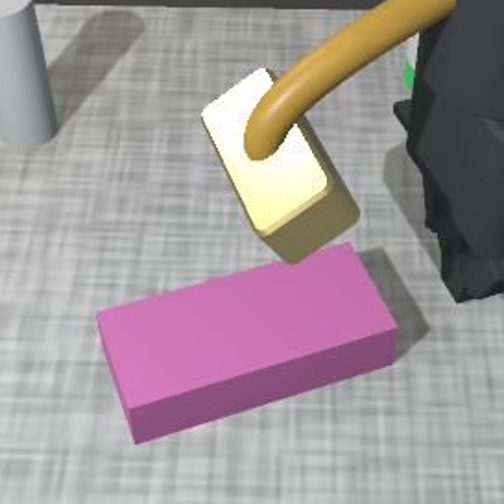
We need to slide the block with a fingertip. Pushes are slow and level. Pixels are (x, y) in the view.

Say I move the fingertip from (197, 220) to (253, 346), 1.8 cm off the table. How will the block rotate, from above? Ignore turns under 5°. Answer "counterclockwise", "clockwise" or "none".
none
